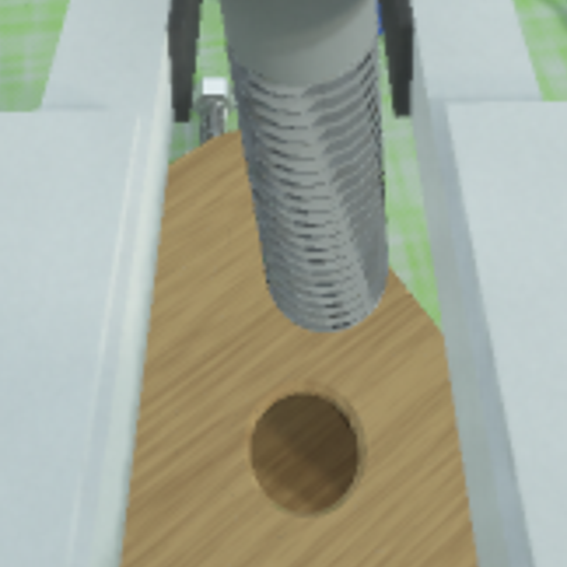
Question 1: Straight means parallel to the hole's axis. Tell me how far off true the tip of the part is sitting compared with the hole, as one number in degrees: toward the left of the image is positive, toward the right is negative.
-8°
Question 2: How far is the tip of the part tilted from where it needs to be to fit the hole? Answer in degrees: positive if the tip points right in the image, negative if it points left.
+8°
